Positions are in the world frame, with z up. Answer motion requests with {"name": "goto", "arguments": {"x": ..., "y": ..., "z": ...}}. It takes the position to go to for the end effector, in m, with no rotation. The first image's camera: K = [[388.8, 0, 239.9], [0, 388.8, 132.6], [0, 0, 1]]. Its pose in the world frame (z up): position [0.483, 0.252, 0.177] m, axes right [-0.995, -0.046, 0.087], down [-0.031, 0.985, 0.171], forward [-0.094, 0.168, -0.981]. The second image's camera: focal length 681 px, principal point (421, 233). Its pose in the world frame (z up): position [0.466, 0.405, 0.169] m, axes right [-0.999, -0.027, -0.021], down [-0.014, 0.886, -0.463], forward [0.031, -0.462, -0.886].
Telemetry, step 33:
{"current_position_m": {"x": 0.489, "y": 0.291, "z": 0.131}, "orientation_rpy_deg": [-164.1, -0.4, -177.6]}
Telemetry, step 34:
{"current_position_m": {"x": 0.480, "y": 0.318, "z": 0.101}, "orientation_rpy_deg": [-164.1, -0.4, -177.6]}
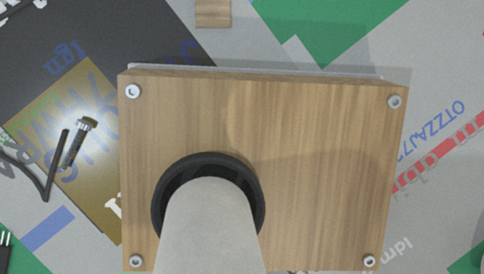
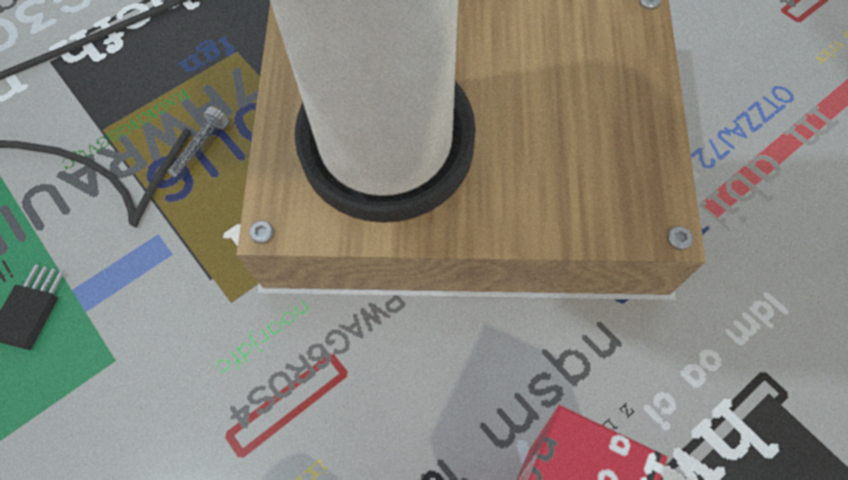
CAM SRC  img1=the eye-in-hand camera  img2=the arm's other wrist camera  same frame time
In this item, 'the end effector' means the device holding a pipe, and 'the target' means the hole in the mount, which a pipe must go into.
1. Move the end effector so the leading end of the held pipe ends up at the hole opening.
{"name": "goto", "arguments": {"x": 0.480, "y": 0.316, "z": 0.101}}
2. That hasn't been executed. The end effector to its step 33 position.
{"name": "goto", "arguments": {"x": 0.489, "y": 0.291, "z": 0.131}}
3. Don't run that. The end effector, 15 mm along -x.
{"name": "goto", "arguments": {"x": 0.465, "y": 0.318, "z": 0.101}}
